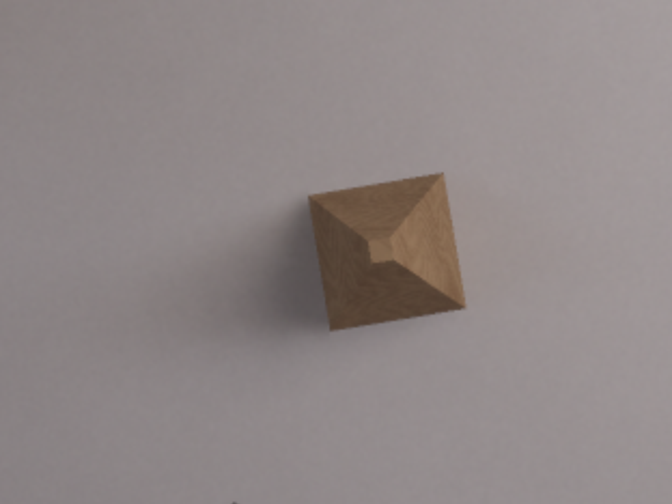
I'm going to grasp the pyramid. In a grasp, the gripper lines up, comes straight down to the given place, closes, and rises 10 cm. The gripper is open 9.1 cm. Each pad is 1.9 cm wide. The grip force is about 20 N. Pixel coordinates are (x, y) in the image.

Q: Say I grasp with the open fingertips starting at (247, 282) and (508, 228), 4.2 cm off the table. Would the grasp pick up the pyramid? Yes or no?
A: Yes
